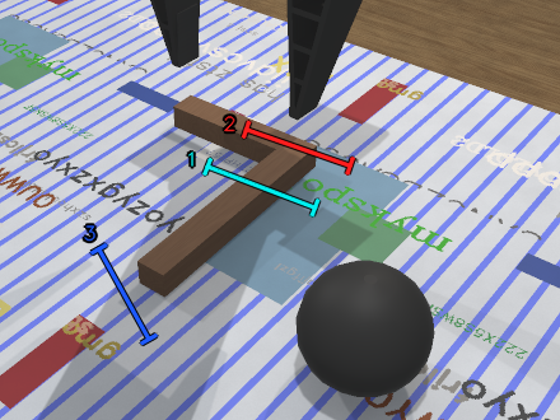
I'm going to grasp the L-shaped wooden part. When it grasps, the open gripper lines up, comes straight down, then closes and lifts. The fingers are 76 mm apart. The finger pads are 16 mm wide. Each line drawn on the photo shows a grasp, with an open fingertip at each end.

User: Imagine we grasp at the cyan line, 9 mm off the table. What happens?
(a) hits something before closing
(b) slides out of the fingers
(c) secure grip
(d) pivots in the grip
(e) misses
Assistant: c
